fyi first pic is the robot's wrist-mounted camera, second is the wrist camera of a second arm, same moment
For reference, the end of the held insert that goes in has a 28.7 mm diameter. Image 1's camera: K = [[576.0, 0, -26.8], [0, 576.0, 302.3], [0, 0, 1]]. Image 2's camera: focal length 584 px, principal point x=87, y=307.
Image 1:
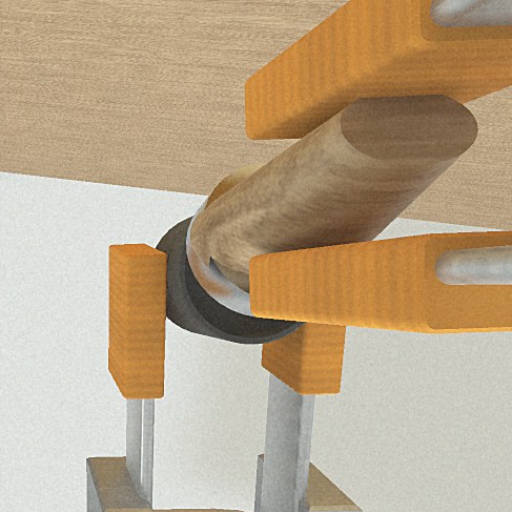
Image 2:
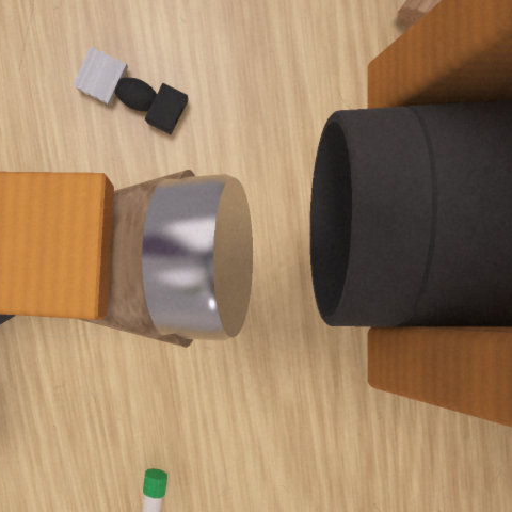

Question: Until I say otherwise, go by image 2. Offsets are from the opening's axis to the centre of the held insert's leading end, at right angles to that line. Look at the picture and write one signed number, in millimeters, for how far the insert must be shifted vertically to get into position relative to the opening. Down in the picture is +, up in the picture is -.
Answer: -5.8 mm

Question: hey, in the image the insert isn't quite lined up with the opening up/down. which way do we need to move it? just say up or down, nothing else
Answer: up

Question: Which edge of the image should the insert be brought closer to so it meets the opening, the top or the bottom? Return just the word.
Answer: top

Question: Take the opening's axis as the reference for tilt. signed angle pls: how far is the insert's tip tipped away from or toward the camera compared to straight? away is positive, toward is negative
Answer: -17°

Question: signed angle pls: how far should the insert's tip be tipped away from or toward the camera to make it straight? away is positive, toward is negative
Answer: +17°

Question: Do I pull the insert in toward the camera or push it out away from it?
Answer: Pull it in toward the camera, 3.2 mm.
